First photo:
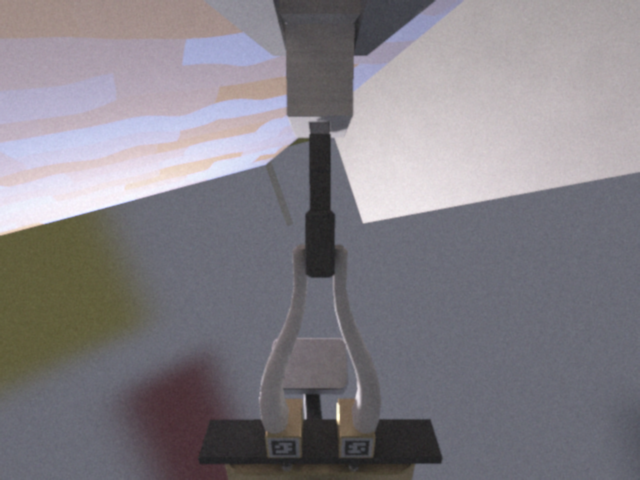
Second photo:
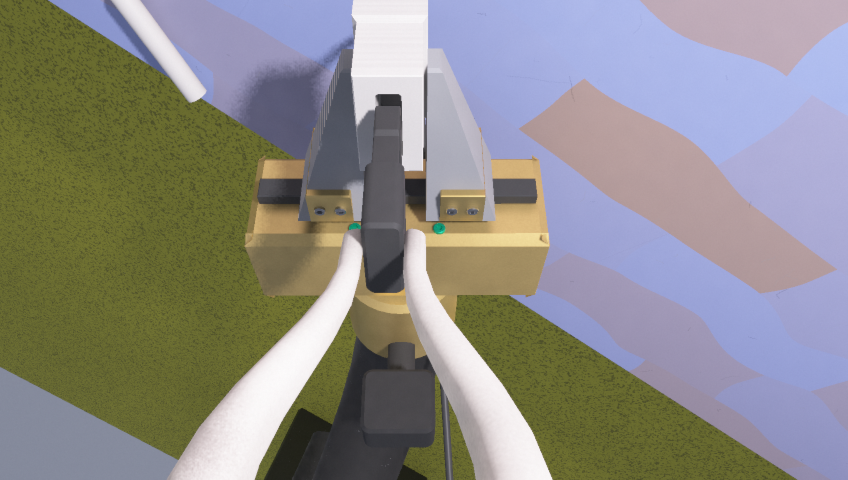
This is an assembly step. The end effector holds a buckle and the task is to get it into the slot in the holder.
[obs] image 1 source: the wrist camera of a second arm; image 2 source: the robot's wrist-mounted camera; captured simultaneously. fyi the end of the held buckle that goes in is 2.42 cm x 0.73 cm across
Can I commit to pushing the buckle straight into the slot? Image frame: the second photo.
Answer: Yes. It's lined up and straight, so push it straight in.
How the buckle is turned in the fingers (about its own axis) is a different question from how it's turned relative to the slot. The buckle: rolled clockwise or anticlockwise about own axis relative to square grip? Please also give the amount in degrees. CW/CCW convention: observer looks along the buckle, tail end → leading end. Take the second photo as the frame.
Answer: 0 degrees
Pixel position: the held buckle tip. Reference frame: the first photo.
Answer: [319, 139]
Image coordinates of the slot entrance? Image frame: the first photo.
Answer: [319, 128]
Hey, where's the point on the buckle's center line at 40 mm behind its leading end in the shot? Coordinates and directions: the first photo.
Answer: [320, 248]
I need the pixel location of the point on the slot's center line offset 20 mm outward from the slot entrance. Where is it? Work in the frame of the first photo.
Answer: [319, 185]
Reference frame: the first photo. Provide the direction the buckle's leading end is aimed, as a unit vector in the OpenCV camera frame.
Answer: [0.00, -0.99, -0.13]
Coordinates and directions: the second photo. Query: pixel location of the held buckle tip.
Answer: [389, 135]
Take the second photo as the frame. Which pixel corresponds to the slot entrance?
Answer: [389, 126]
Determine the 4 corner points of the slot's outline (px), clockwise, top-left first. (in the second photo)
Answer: [374, 93], [401, 93], [403, 157], [378, 157]
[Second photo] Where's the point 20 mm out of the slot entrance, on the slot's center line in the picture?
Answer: [387, 173]
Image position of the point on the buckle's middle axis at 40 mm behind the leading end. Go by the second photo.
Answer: [384, 238]
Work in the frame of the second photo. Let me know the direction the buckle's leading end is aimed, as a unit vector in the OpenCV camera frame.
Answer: [0.00, -0.76, 0.65]
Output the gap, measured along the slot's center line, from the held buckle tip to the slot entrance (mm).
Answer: 3.7 mm
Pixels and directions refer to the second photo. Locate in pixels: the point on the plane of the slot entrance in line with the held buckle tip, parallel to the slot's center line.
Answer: [389, 126]
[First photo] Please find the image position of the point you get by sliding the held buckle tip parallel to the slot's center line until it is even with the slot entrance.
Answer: [319, 128]
